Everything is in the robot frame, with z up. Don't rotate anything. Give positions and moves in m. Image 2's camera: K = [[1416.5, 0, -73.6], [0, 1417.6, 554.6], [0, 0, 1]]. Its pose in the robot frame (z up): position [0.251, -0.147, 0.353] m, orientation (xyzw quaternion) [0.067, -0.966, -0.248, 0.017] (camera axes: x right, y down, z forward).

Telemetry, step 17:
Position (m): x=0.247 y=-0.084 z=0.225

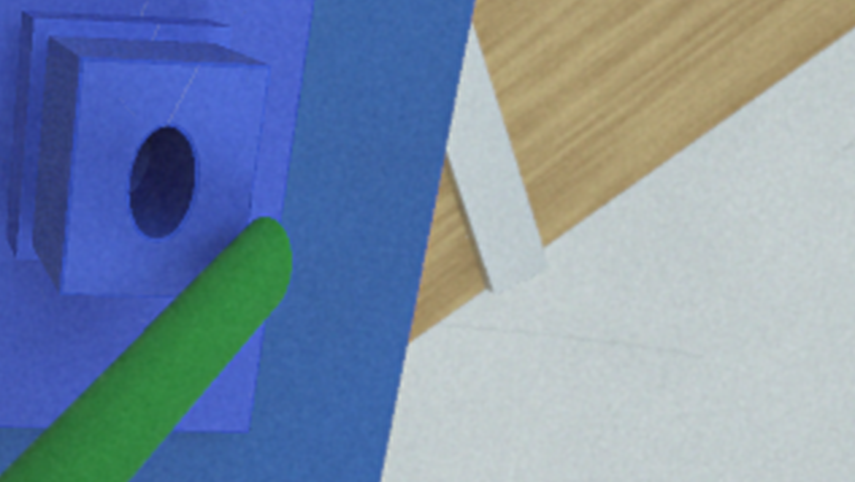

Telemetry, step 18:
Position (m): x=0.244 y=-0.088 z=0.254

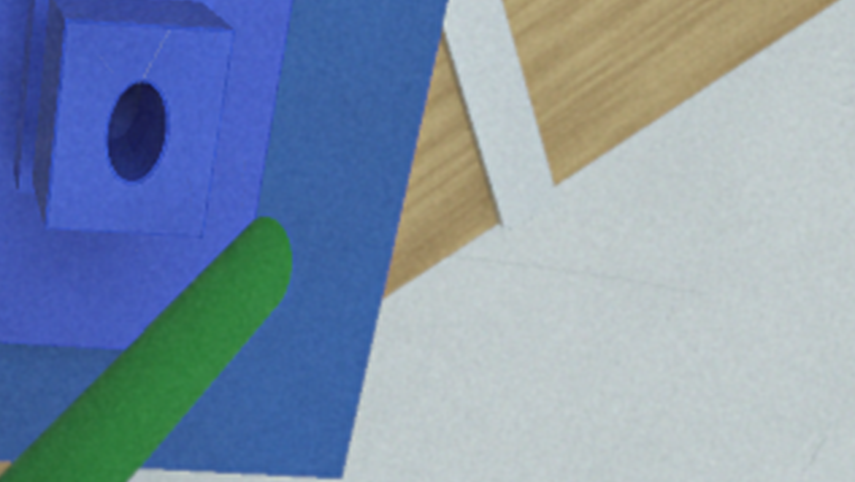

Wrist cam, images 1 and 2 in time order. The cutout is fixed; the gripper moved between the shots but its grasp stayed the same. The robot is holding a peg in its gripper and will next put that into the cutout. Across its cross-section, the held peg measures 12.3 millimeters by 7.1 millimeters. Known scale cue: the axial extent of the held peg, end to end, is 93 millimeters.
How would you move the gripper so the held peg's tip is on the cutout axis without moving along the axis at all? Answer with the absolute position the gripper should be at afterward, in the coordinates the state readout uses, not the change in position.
x=0.257 y=-0.095 z=0.254
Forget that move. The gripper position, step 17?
x=0.247 y=-0.084 z=0.225
